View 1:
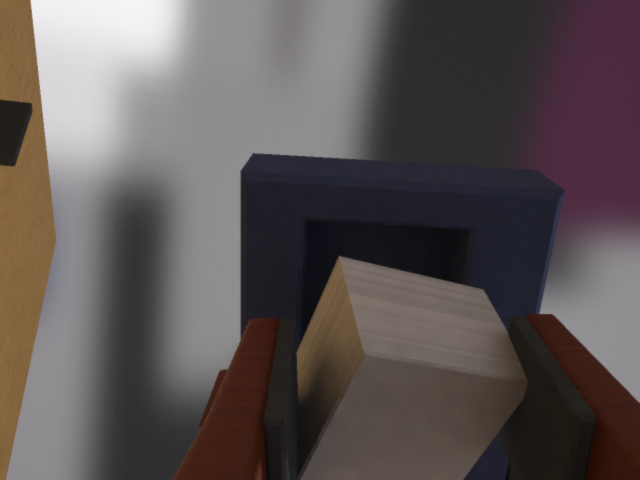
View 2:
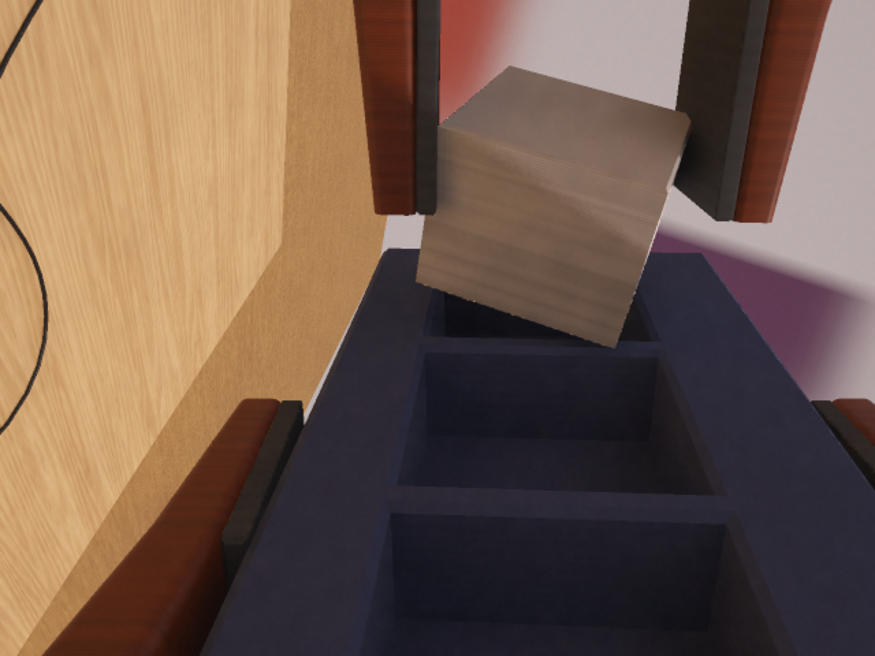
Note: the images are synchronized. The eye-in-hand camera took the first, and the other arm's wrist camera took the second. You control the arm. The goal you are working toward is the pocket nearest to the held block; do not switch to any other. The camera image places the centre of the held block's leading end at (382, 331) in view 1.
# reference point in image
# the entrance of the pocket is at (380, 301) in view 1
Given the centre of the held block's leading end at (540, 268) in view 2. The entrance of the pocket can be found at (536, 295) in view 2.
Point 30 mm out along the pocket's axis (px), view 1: (393, 396)
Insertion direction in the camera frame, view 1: [0.01, -0.36, 0.93]
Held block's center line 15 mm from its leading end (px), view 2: (563, 175)
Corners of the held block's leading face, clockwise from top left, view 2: (483, 205), (645, 255), (611, 348), (419, 283)
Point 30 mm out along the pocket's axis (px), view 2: (544, 91)
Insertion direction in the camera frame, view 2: [0.00, 0.91, 0.41]
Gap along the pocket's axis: 5.5 mm
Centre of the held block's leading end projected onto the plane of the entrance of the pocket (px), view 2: (538, 303)
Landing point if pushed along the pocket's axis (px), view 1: (380, 317)
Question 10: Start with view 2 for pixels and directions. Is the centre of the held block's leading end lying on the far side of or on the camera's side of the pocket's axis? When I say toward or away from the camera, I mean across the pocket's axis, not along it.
Camera's side
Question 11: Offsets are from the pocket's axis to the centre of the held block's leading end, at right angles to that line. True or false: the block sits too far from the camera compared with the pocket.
False
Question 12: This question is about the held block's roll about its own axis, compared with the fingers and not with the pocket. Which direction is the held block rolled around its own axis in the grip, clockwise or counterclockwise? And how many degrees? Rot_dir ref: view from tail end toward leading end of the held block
21° clockwise
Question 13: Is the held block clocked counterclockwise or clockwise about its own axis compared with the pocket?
Clockwise
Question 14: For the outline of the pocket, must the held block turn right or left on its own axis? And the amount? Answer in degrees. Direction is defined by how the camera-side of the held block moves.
16° right
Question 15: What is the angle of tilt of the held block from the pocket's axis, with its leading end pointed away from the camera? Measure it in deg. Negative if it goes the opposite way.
12
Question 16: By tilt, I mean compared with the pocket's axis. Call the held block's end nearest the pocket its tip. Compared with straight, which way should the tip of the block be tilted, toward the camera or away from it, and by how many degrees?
Toward the camera, 12°
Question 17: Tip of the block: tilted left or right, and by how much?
Left by 10°
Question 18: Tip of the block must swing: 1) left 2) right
2
